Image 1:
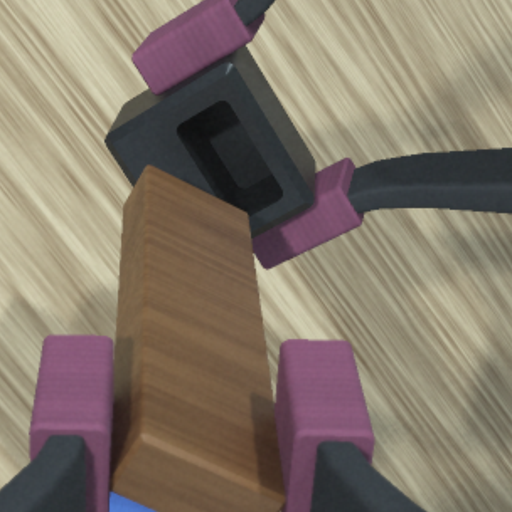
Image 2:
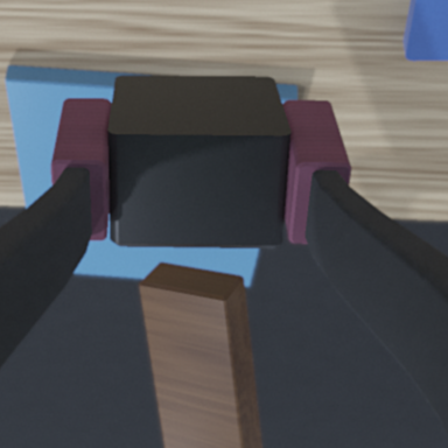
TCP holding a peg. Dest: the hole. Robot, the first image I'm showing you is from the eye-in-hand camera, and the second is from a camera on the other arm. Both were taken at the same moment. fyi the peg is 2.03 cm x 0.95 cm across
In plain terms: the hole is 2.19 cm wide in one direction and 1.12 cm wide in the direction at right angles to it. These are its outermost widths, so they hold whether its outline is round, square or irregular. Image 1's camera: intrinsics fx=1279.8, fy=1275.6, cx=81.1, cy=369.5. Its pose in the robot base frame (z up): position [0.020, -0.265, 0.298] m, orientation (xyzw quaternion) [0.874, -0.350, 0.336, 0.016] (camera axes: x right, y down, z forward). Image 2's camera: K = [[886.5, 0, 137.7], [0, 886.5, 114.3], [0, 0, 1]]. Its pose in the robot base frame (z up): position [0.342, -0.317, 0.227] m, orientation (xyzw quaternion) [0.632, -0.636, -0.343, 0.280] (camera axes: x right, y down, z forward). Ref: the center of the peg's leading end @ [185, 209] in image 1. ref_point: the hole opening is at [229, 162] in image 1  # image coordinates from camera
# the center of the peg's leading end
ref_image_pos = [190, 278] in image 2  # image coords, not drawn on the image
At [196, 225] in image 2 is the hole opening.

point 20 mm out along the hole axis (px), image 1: [221, 197]
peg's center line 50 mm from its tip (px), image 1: [191, 356]
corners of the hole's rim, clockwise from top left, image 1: [172, 128], [225, 97], [286, 196], [234, 225]
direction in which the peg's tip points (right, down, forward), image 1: [0.05, -0.52, 0.85]
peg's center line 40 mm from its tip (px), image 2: [211, 434]
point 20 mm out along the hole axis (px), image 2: [193, 312]
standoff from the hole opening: 16.7 mm
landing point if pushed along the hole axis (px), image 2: [192, 206]
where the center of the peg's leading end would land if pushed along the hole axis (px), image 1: [194, 179]
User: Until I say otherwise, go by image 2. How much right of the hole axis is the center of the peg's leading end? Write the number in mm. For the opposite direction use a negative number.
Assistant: -0.8
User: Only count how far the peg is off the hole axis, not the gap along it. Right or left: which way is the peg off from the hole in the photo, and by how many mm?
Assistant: Left, 0.8 mm
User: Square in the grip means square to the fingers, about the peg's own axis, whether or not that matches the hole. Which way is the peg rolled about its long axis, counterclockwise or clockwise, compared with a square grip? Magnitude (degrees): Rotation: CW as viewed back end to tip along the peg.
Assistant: clockwise, 27.3°
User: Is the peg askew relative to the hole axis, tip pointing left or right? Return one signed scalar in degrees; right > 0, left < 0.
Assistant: -7.9
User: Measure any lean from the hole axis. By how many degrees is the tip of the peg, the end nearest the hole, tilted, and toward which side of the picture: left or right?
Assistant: 7.9° to the left
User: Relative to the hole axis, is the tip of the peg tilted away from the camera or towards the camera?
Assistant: away
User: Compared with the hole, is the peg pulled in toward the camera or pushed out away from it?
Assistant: Pushed out
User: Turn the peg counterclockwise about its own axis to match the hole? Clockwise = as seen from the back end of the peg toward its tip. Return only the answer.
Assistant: no
